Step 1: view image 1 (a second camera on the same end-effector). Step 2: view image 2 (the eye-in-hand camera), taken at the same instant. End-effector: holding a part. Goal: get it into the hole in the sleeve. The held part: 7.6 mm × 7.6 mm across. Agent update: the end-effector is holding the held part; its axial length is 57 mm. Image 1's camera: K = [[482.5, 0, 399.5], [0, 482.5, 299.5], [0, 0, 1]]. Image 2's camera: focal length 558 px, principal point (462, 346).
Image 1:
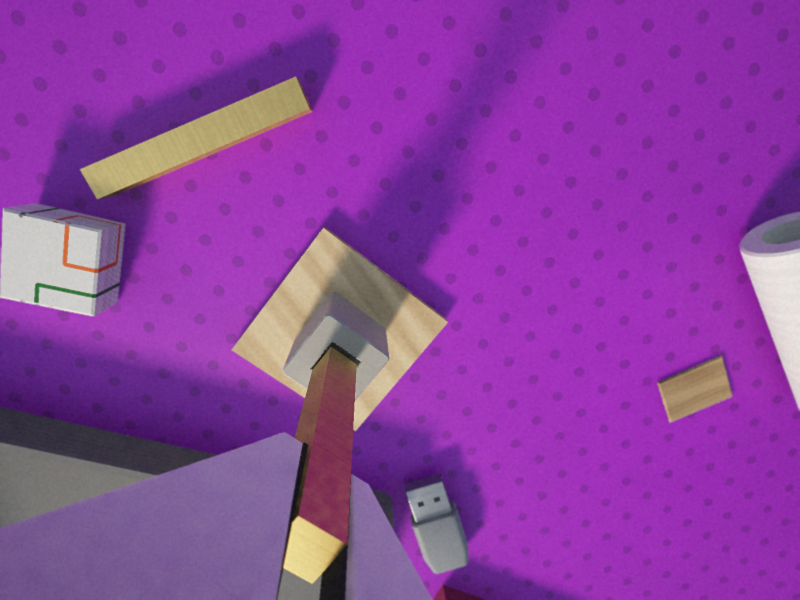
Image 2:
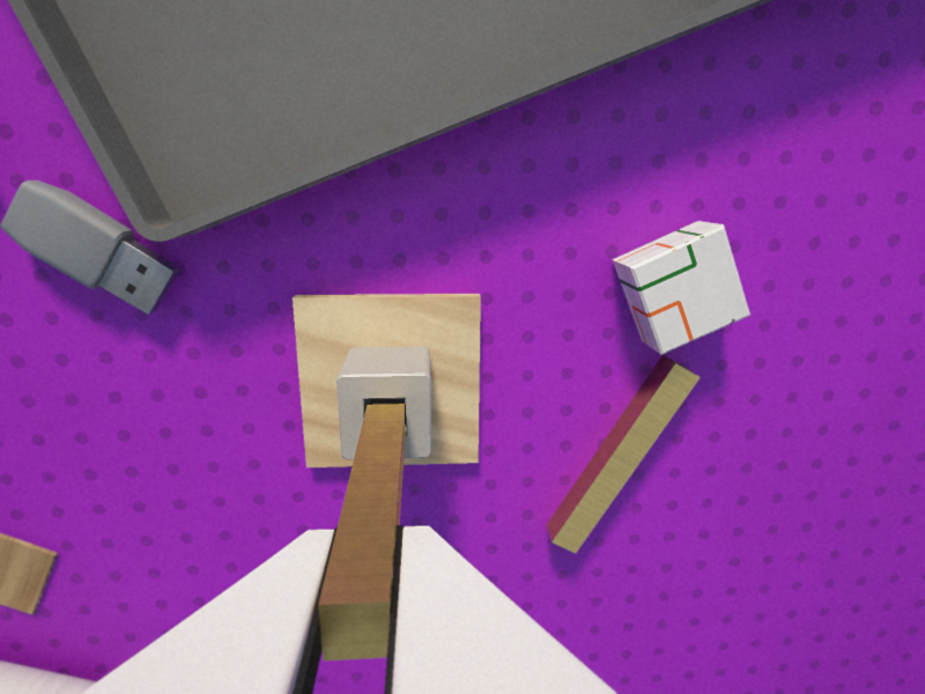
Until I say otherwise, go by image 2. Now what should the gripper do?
It's lined up and straight, so guide it straight in.
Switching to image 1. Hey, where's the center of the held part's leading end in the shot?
(334, 367)
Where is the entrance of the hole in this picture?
(336, 365)
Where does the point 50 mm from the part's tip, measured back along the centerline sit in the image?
(311, 514)
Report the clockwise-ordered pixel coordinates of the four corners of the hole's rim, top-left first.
(332, 342), (360, 361), (339, 387), (311, 368)
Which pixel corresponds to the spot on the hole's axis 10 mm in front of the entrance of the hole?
(333, 383)
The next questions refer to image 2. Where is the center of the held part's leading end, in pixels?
(386, 421)
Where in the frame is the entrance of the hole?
(385, 418)
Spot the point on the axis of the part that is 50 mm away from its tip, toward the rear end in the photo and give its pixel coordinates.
(361, 589)
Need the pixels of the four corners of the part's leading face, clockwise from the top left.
(367, 404), (404, 403), (405, 437), (368, 438)
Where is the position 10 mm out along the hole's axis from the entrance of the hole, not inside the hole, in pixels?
(382, 439)
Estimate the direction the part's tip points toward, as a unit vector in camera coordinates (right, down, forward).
[-0.07, -0.28, 0.96]
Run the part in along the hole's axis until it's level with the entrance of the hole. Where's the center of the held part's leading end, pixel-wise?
(386, 418)
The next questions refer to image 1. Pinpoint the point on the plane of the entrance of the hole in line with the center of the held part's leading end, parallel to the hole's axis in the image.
(334, 364)
